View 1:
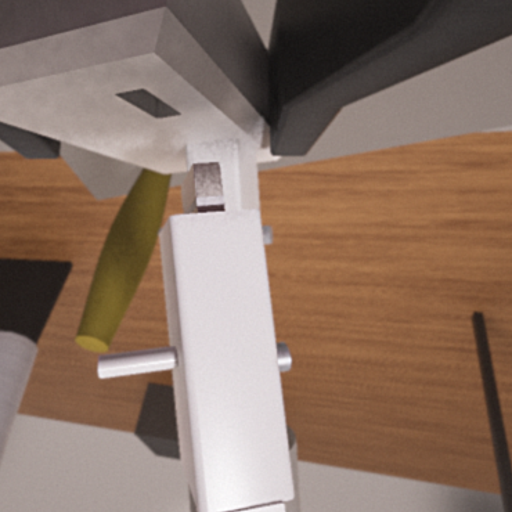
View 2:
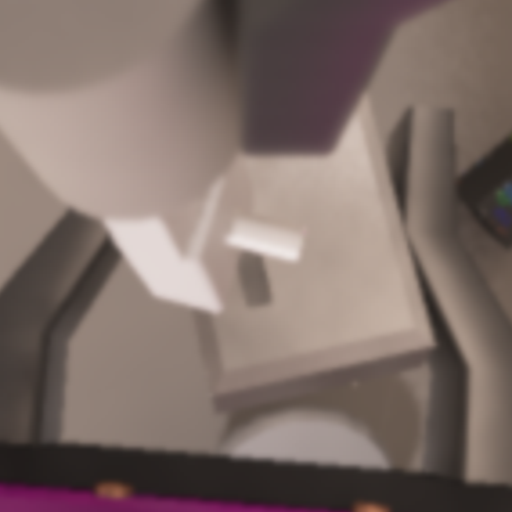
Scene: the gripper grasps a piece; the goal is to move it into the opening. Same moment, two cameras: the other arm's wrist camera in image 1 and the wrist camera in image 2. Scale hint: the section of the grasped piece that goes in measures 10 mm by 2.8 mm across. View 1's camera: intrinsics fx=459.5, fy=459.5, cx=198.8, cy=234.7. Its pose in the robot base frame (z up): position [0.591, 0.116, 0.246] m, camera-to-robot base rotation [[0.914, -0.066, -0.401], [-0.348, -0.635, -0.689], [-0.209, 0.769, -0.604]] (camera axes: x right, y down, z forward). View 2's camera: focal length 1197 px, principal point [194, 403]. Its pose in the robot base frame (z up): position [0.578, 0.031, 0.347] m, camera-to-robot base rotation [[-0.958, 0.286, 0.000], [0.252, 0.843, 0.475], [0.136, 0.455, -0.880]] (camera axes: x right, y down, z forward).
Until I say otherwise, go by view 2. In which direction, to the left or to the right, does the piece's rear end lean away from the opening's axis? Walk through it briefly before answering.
Leading end at [208, 256]
50 mm back along its center line: [146, 115]
If it were straight, that would be at [181, 68]
The difference has a component of 38.0 px to the left
At about 12.31 px/mm, that's 38.0 / 12.31 = 3.1 mm
Its rear end leans asin(3.1 / 50) = 4° that way, so its leading end points to the right
So: Left
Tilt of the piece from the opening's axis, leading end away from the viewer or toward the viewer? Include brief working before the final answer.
If it were straight, the piece would be seen about 18° from end-on
It's seen about 14° from end-on
Its rear end leans 18 - 14 = 4° toward the viewer, so its leading end points away from the viewer
So: Away
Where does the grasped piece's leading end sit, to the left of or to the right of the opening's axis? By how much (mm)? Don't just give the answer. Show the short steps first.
Leading end at [208, 256], opening at [250, 267]
Gap along the axis ≈ 8.6 mm
Pushed straight in, it lands at [211, 276]
Its miss has a component of 40.3 px to the left
Scale that way ≈ 7.74 px/mm
Offset = 40.3 / 7.74 = 5.2 mm
So: Left, 5.2 mm
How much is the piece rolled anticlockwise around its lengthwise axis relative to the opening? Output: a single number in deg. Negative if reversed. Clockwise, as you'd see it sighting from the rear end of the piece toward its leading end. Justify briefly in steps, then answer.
Across its leading end, its midline runs from [198, 253] to [218, 259]
Matched to the opening, that would run from [197, 259] to [218, 253]
So it's rolled about 29° clockwise
So: -29
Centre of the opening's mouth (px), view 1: [151, 105]
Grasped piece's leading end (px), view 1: [198, 174]
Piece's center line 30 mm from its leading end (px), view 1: [228, 457]
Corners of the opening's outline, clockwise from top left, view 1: [113, 94], [143, 88], [182, 114], [157, 118]
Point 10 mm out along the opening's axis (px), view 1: [156, 191]
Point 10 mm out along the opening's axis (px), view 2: [250, 242]
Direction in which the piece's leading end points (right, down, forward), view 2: [0.11, 0.11, 0.99]
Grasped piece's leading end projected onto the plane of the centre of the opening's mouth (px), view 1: [193, 97]
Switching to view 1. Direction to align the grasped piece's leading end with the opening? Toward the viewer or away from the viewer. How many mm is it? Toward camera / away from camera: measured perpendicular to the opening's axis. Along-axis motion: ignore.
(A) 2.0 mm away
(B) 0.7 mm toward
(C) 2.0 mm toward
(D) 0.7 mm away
A
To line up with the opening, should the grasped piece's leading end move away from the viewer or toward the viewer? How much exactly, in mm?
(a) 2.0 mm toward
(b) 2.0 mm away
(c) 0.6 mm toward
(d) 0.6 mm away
b
